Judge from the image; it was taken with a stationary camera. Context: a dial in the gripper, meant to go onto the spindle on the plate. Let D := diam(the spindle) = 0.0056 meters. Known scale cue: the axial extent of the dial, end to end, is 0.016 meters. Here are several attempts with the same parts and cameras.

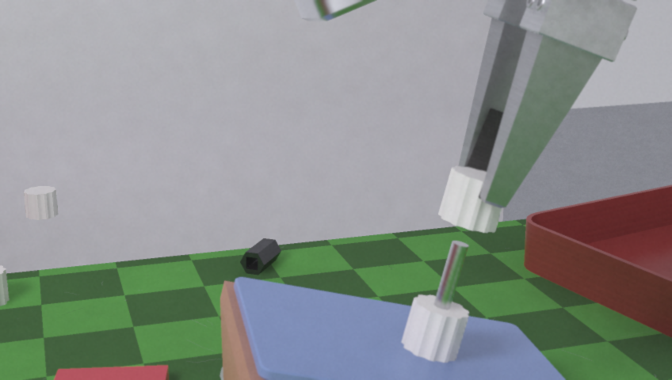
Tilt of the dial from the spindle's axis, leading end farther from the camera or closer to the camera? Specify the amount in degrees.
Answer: 0°

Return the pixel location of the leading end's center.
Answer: (466, 222)

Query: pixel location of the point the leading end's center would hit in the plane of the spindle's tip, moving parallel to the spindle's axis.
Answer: (459, 246)

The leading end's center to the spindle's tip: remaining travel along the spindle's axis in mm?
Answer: 8.5 mm

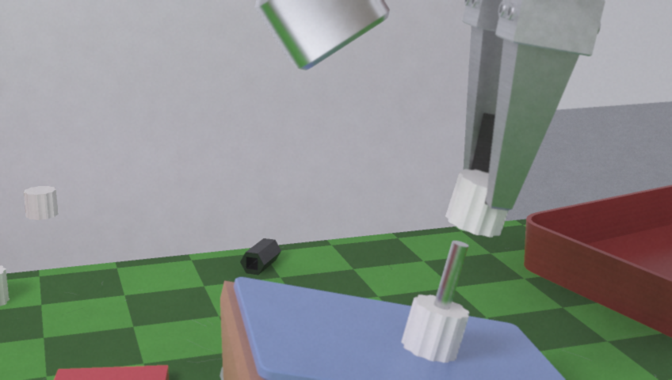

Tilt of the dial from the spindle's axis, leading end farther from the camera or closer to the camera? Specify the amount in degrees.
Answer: Farther, 5°

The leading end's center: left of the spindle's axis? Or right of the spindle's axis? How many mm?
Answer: Right, 2.2 mm

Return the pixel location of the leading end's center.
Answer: (473, 224)

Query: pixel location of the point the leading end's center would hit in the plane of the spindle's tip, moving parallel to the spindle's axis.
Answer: (468, 240)

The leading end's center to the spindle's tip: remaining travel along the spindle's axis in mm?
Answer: 5.9 mm

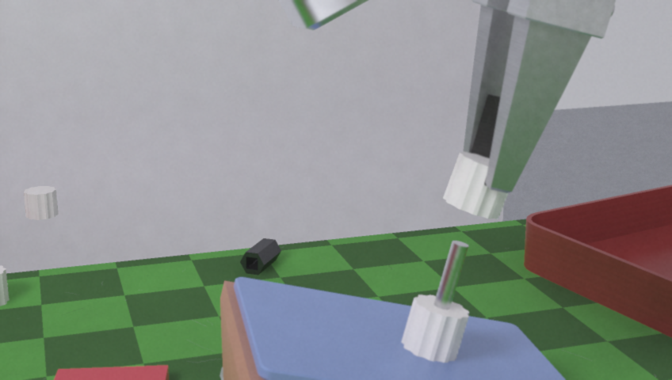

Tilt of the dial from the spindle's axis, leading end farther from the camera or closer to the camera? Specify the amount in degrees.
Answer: Closer, 1°

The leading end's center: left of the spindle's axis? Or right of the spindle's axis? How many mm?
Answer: Left, 0.1 mm

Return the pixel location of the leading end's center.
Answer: (470, 207)

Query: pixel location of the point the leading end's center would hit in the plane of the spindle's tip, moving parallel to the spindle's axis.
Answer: (460, 243)

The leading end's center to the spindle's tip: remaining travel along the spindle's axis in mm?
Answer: 12.6 mm

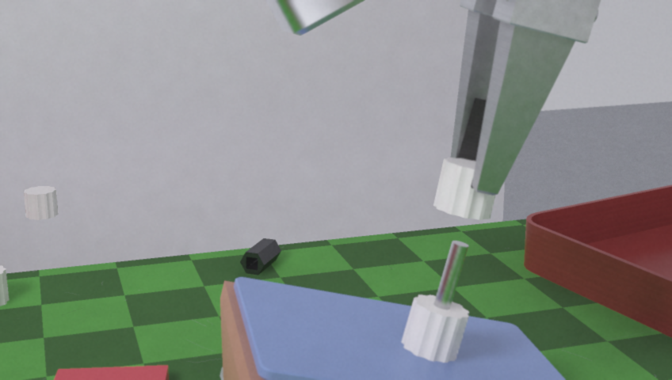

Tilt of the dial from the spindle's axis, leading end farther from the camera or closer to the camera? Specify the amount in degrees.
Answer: Closer, 1°

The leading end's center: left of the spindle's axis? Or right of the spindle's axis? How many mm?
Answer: Left, 2.5 mm

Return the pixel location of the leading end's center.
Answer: (462, 211)

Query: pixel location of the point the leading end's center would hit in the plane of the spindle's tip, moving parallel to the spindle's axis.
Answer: (453, 239)

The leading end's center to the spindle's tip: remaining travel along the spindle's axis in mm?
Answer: 9.9 mm

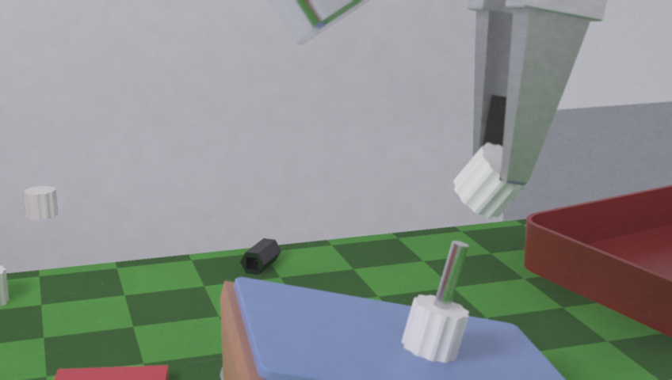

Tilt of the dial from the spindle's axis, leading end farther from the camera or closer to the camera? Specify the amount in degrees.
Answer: Farther, 19°

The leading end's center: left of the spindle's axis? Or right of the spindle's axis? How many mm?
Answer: Right, 0.9 mm

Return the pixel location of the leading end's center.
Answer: (477, 197)

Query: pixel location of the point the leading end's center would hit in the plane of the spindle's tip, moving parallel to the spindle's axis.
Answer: (464, 239)

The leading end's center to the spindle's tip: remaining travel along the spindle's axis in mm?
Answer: 15.3 mm

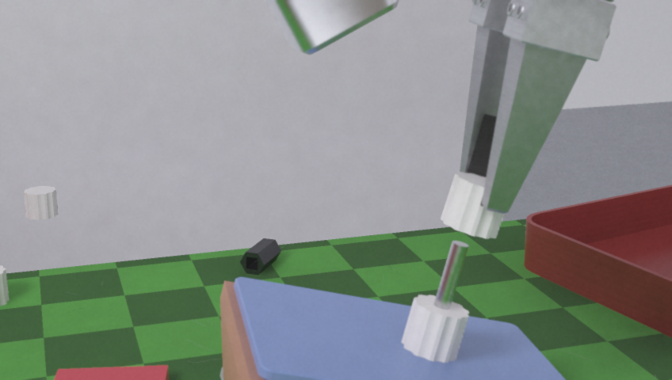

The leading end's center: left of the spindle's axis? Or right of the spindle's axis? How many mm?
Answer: Right, 1.0 mm

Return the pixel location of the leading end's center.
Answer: (468, 227)

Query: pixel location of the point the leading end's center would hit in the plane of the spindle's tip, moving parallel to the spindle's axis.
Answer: (463, 244)

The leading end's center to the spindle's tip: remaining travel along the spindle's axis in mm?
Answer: 5.9 mm

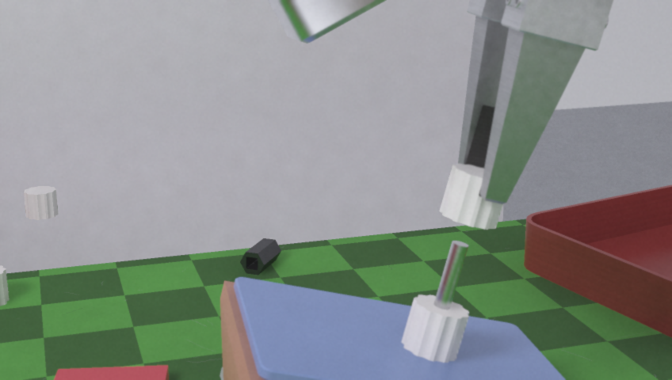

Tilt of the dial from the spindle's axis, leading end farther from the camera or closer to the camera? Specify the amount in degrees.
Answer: 0°

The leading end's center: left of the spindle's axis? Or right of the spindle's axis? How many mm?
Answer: 0.0 mm

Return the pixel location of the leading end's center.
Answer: (467, 219)

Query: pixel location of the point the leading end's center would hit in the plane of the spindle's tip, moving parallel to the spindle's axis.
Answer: (460, 243)

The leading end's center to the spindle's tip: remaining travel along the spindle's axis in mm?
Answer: 8.7 mm

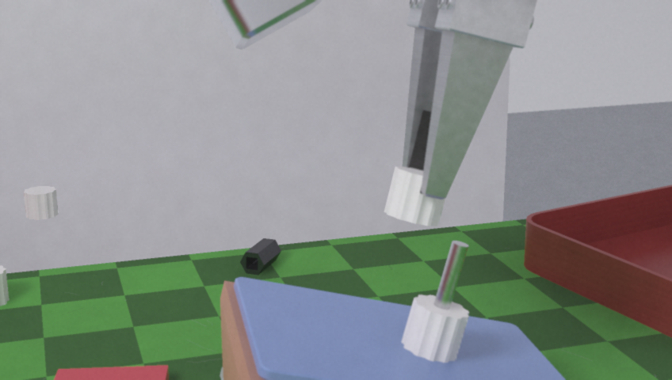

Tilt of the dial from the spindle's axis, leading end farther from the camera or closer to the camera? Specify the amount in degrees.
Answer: Closer, 5°

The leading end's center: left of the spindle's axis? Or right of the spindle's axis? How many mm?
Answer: Left, 18.0 mm

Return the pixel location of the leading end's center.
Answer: (411, 218)

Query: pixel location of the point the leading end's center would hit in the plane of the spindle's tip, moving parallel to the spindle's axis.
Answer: (410, 221)

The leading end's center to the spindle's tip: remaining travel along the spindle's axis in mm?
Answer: 1.1 mm
